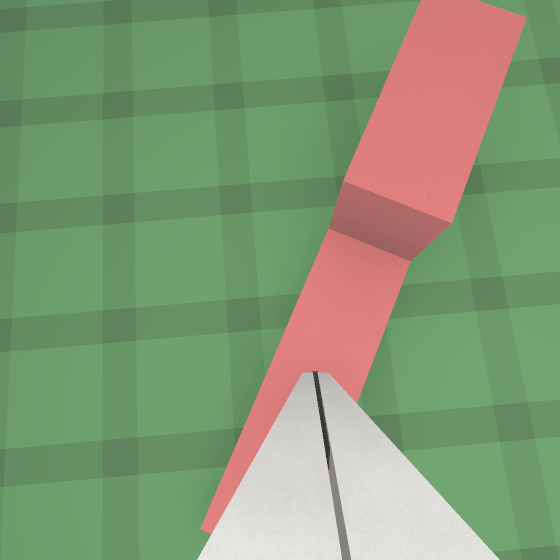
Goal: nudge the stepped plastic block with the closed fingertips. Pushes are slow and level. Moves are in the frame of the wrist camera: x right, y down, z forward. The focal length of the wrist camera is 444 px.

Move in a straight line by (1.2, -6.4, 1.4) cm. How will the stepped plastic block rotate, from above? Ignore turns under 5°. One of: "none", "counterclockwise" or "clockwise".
clockwise
